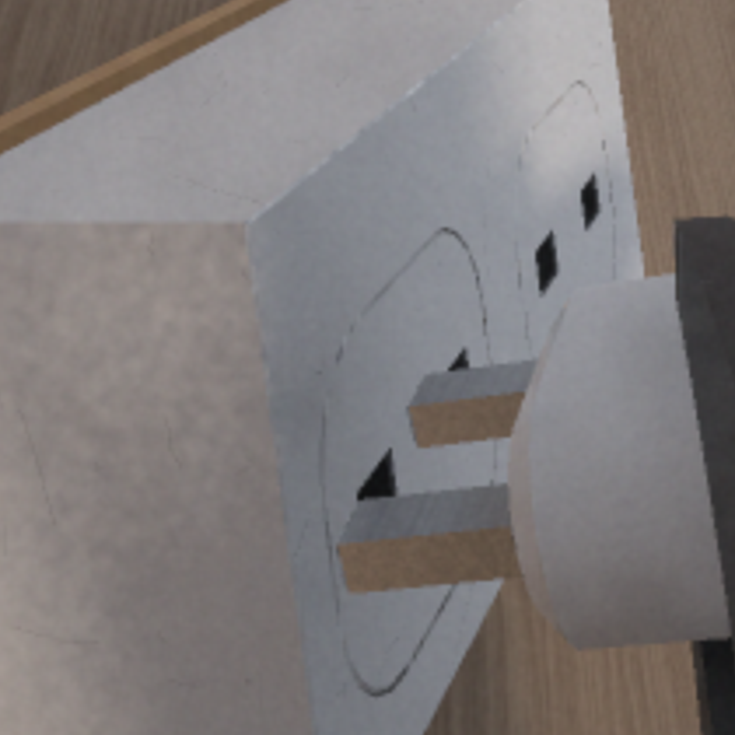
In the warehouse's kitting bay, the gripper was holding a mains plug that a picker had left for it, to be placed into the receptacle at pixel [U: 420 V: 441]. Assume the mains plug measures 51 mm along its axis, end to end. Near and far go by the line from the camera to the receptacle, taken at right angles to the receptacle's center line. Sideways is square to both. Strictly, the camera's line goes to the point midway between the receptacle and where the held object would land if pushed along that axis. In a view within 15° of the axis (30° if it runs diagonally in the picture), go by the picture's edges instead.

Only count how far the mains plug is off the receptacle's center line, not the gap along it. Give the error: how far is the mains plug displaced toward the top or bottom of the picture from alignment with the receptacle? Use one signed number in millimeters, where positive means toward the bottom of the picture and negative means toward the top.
+2.9 mm

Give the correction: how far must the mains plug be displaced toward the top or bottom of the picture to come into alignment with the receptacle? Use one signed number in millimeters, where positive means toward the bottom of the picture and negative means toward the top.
-2.9 mm

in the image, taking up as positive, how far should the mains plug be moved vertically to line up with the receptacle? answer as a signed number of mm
+2.9 mm

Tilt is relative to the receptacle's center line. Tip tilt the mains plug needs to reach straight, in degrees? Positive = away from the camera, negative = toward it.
+3.1°

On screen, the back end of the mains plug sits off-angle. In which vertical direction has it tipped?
Up

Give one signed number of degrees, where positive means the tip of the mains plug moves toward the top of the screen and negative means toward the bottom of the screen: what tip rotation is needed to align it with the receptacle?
8.9

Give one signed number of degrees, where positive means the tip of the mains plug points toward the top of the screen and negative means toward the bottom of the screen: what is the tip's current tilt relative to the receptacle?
-8.9

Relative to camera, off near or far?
Near

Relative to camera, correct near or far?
Far
